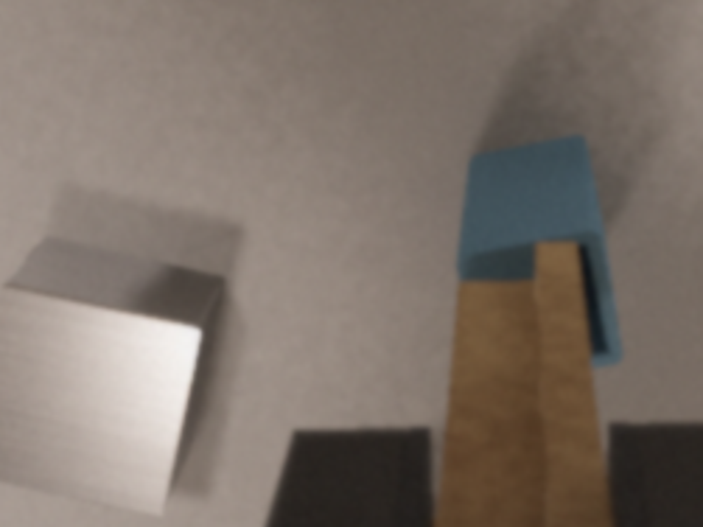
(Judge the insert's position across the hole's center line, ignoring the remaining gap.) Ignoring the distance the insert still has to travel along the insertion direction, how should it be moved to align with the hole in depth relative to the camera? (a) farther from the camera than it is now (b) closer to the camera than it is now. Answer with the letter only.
a
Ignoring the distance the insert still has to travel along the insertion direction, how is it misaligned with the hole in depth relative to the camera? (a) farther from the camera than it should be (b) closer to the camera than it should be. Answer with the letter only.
b
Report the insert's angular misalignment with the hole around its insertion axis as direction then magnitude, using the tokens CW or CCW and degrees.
CW 11
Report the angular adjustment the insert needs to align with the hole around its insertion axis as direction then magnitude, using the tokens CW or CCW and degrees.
CCW 11
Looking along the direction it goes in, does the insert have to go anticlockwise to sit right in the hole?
Yes
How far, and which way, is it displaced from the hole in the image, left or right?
2.6 mm left
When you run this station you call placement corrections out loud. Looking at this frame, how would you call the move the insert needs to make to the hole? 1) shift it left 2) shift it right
2
